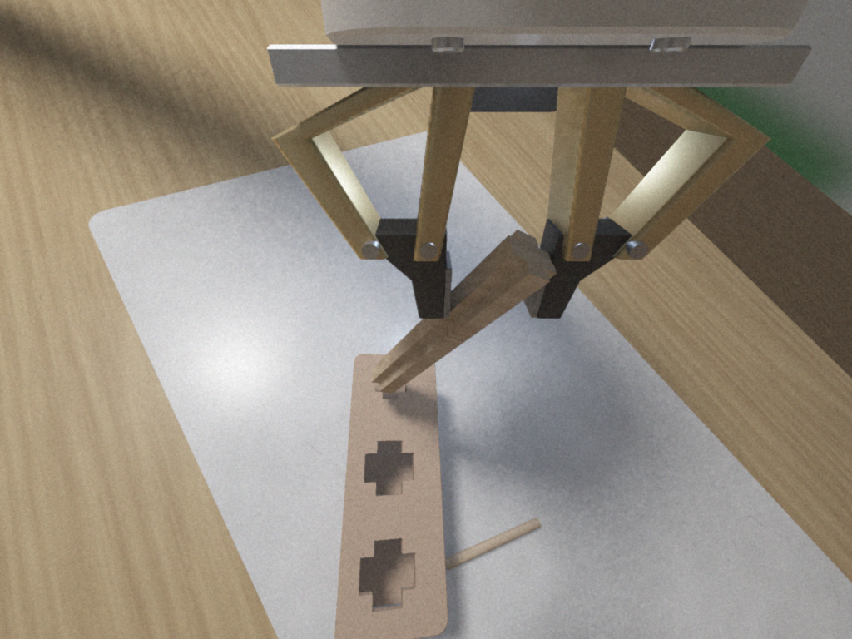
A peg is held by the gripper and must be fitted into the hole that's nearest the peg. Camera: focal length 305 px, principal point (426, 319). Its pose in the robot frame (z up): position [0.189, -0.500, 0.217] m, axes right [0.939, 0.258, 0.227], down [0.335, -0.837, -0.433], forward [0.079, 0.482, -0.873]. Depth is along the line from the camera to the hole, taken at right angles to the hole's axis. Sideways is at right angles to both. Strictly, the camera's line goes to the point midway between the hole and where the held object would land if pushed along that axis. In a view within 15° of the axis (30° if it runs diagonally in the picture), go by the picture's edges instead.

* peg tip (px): (386, 377)
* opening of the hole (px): (390, 383)
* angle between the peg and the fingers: 34.6 degrees
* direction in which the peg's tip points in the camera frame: [-0.49, 0.47, 0.73]
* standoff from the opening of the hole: 19.5 mm
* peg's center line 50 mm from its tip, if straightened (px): (401, 340)
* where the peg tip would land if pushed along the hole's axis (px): (382, 386)
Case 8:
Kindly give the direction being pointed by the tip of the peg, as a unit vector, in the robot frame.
[-0.25, -0.17, -0.95]
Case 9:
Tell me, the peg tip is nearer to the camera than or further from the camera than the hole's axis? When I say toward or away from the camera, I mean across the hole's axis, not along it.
nearer
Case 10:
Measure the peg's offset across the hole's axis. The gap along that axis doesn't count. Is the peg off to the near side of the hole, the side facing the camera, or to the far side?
near
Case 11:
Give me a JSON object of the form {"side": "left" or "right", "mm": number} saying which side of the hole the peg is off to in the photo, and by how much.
{"side": "left", "mm": 3.7}
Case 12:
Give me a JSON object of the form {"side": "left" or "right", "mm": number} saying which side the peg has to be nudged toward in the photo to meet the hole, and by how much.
{"side": "right", "mm": 3.7}
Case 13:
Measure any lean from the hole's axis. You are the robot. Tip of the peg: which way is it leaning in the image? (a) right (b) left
b
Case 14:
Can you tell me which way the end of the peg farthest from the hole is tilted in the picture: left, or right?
Right
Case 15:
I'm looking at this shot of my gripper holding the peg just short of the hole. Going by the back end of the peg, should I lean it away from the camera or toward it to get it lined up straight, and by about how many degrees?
Toward the camera, 11.4°
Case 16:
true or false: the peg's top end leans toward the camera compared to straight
false
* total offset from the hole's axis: 5.1 mm
